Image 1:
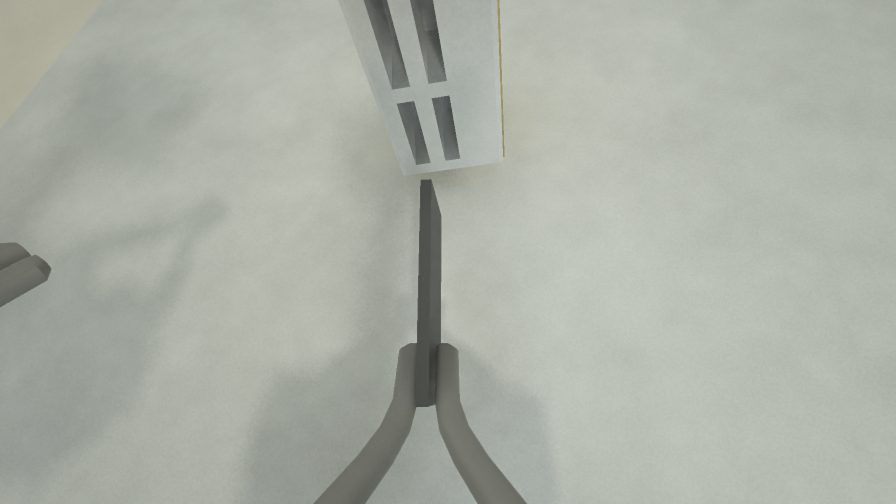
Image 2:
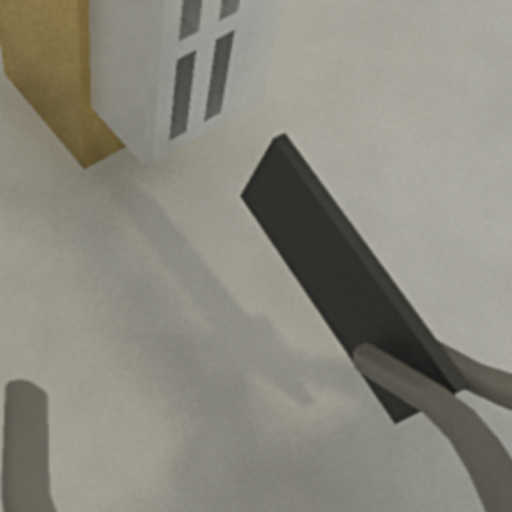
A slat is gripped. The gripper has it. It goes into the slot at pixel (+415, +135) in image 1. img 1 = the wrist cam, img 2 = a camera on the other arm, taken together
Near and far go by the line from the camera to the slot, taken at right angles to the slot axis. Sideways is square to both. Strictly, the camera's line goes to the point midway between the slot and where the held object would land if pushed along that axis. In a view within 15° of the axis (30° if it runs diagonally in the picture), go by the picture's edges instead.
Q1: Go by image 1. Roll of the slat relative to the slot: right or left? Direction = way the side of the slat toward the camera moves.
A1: right
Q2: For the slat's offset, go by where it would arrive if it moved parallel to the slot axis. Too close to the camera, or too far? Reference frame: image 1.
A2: Too far.
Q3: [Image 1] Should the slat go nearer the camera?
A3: Yes
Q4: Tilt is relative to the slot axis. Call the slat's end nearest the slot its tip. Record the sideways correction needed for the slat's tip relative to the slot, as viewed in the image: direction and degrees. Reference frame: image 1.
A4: Left, 3°
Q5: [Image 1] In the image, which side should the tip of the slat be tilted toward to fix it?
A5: Left
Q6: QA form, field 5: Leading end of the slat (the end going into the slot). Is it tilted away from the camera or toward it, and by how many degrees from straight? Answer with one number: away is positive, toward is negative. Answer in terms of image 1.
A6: -10°
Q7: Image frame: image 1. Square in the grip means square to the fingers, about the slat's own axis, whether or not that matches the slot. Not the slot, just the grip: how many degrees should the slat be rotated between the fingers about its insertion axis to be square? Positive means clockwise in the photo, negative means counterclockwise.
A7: 5°
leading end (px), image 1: (431, 199)
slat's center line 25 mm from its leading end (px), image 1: (430, 278)
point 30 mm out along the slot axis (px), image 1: (417, 212)
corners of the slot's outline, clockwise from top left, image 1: (396, 103), (414, 100), (430, 162), (415, 165)
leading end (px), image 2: (260, 165)
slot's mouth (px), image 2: (182, 97)
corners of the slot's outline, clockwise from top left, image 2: (176, 59), (196, 49), (186, 131), (168, 141)
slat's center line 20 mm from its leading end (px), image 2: (312, 239)
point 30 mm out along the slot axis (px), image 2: (268, 184)
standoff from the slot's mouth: 24 mm
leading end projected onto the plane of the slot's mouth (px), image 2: (194, 99)
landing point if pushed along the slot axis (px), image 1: (428, 140)
